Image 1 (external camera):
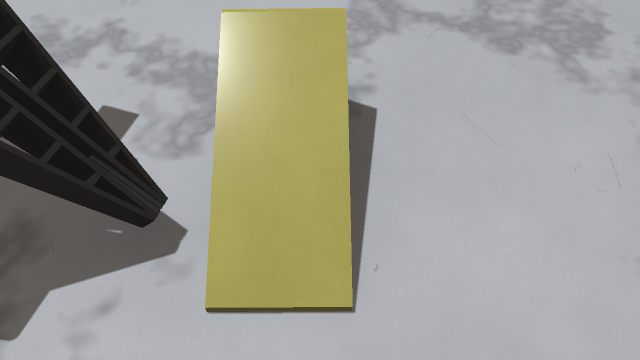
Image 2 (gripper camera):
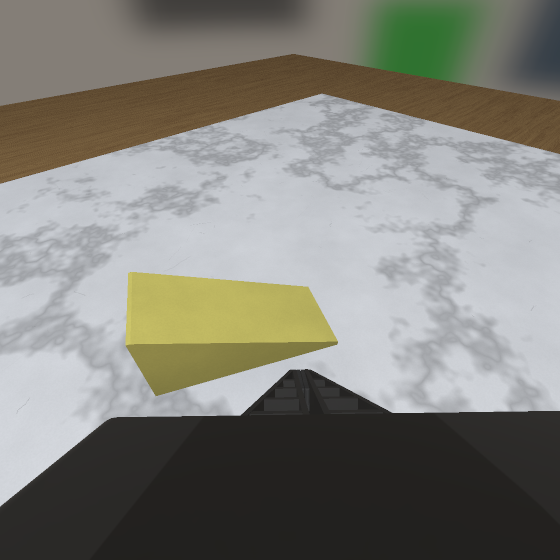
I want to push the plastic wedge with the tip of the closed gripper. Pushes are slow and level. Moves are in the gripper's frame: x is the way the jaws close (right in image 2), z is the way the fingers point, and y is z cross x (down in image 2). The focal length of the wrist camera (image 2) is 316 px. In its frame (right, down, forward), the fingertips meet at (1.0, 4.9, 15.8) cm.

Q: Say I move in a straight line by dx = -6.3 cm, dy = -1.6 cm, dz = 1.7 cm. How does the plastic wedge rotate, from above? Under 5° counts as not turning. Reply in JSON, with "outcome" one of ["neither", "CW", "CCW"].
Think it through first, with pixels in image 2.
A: The push goes from (300, 378) to (183, 341).
In image 2, it goes mostly left.
The center of mass is at (214, 325).
The push's line passes below the center of mass.
Pushing left, below the center of mass, turns it clockwise.
Answer: {"outcome": "CW"}

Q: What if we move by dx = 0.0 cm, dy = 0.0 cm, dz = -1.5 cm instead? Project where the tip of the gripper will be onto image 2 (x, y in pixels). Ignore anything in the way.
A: (302, 389)

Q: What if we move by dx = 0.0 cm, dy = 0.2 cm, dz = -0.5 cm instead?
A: (301, 386)

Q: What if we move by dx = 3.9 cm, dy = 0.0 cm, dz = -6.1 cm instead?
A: (441, 438)

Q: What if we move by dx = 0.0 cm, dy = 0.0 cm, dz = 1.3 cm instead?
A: (298, 371)

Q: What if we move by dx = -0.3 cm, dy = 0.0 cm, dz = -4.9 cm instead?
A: (302, 423)
